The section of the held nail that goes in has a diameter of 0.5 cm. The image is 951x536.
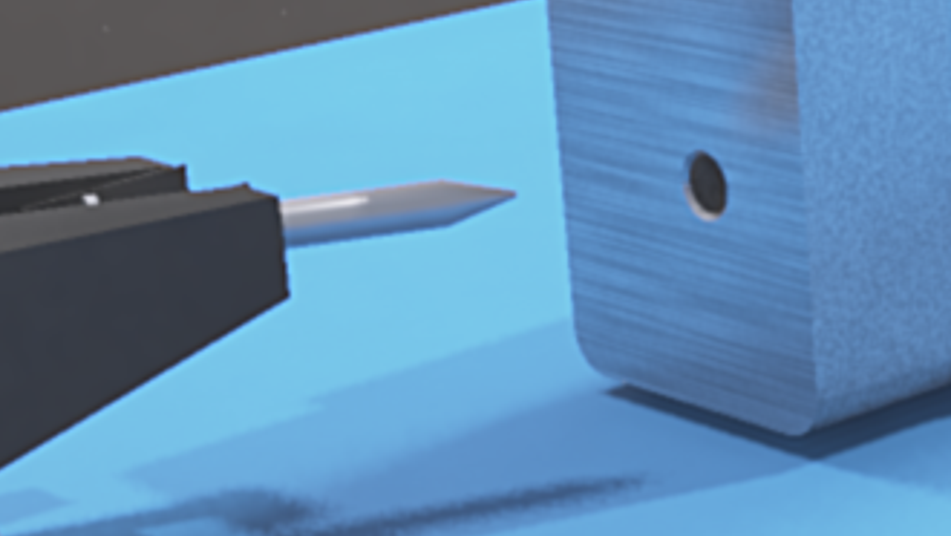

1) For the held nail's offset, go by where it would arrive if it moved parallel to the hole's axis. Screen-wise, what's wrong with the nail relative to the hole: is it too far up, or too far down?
It's too far up on the screen.
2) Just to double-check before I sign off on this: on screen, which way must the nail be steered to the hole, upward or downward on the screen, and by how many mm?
Downward, 4.5 mm
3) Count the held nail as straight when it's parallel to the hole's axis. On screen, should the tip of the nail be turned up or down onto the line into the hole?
up
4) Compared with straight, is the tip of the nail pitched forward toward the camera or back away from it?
The tip is pitched forward toward the camera.
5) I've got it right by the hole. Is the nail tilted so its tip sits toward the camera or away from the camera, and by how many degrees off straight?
Tip toward the camera, 20°
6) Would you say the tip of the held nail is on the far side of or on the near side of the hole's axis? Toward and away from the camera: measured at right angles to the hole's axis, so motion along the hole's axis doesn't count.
Far side
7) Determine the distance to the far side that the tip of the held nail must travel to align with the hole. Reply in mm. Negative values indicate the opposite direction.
-10.7
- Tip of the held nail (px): (516, 193)
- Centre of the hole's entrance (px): (704, 185)
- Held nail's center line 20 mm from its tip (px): (321, 220)
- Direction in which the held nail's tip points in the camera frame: [0.98, -0.15, 0.14]
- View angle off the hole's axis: 53°
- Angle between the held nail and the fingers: 21°
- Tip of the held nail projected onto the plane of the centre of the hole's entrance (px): (631, 160)
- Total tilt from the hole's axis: 21°
